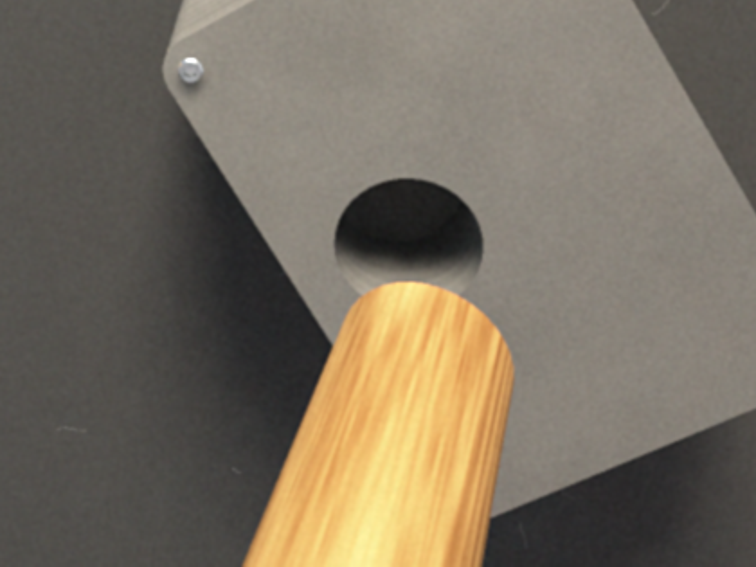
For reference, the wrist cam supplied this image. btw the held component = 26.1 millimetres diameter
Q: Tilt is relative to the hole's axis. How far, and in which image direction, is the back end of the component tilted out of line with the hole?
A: 17° to the left
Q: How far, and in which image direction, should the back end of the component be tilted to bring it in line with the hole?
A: 17° to the right
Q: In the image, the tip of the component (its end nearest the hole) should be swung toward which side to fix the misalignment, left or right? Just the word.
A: left
